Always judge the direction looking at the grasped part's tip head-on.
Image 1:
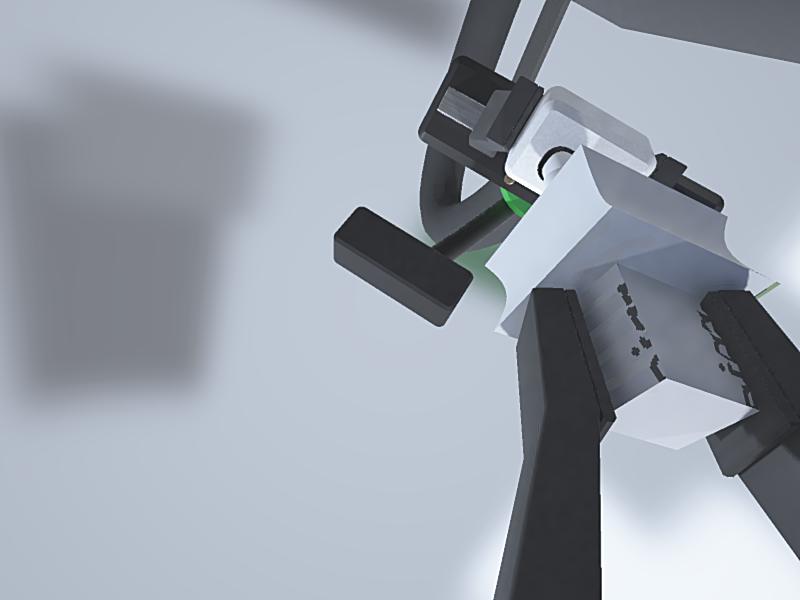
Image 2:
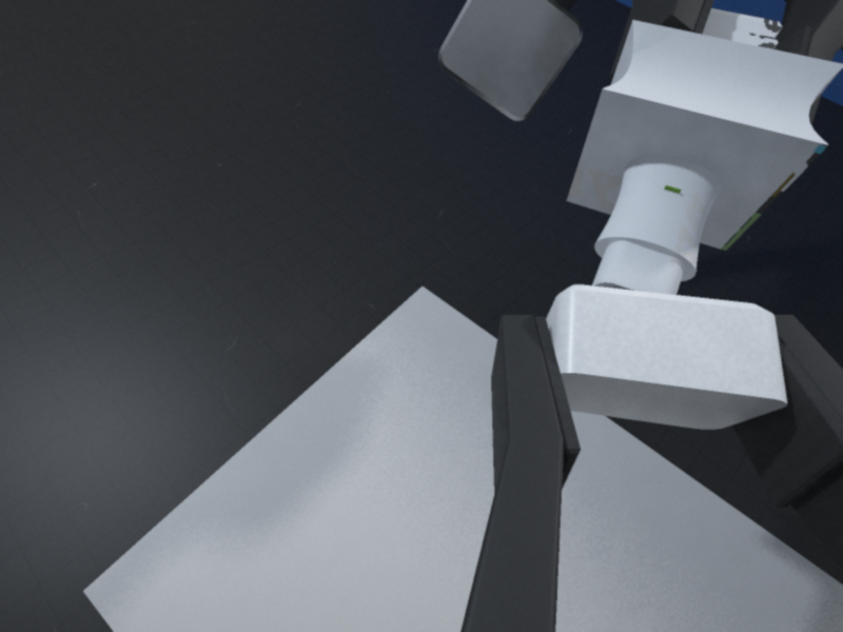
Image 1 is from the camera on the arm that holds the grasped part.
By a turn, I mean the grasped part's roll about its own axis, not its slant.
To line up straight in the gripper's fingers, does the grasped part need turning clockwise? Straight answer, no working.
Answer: yes
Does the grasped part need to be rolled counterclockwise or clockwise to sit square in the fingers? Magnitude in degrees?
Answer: 25.1 degrees clockwise
